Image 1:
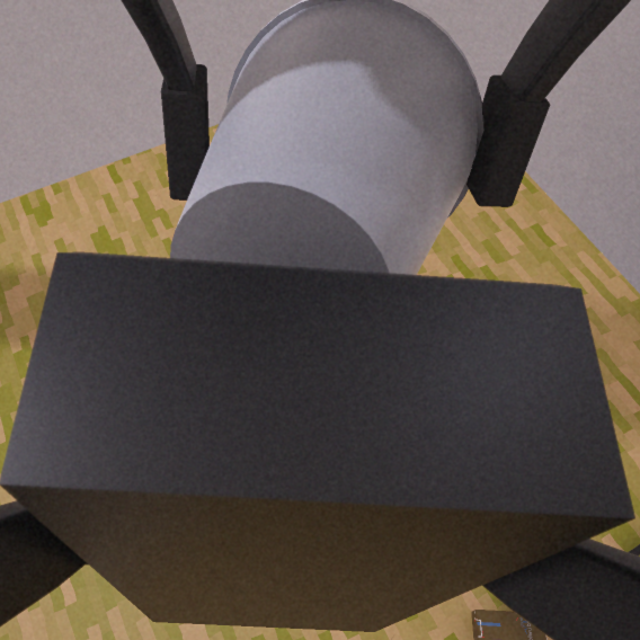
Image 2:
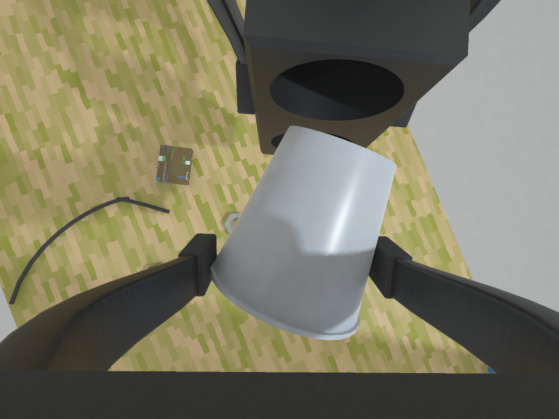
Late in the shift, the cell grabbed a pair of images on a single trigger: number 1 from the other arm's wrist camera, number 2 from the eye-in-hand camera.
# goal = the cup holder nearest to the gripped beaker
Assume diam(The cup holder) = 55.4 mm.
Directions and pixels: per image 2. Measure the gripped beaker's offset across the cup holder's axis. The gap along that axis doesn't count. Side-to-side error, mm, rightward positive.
4 mm
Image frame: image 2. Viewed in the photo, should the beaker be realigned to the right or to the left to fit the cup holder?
Left
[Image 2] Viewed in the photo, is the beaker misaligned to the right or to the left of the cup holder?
Right
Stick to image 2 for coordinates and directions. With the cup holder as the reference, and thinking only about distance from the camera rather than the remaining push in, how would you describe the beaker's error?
Further from the camera than the target
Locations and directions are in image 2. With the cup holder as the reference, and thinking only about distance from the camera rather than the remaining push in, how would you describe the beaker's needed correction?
Closer to the camera
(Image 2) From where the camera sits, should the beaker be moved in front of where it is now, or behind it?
in front
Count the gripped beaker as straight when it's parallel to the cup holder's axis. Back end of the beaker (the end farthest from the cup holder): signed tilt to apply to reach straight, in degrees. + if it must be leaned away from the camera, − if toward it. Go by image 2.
-10°
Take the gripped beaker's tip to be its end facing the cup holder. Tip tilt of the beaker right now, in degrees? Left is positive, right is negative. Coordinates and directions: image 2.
-18°
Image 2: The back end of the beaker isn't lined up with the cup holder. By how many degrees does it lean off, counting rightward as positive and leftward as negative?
-18°
